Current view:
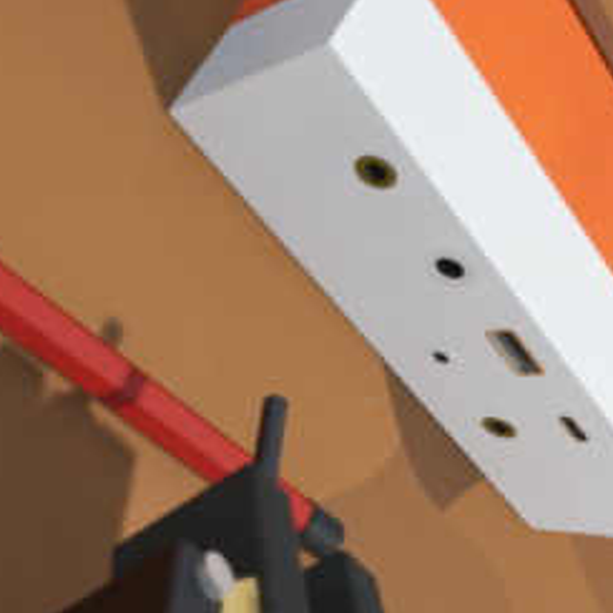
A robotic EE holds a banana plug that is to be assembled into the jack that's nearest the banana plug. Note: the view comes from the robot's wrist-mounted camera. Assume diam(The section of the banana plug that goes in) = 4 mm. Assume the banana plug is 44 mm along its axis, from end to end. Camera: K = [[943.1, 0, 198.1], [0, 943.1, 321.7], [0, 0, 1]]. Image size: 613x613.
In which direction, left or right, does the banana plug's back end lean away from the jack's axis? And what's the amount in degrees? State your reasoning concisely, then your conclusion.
Leading end at [276, 398]
10 mm back along its center line: [267, 457]
If it were straight, that would be at [247, 451]
The difference has a component of 20.1 px right
At about 6.69 px/mm, that's 20.1 / 6.69 = 3.0 mm
Its back end leans asin(3.0 / 10) = 17° that way, so its leading end points left
So: 17° right

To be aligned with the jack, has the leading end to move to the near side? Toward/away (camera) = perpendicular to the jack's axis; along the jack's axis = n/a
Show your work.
Leading end at [276, 398], jack at [375, 172]
Gap along the axis ≈ 45.0 mm
Pushed straight in, it lands at [386, 195]
Its miss has a component of 15.3 px to the far side
Scale that way ≈ 3.69 px/mm
Offset = 15.3 / 3.69 = 4.1 mm
So: Yes

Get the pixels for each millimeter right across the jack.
5.8
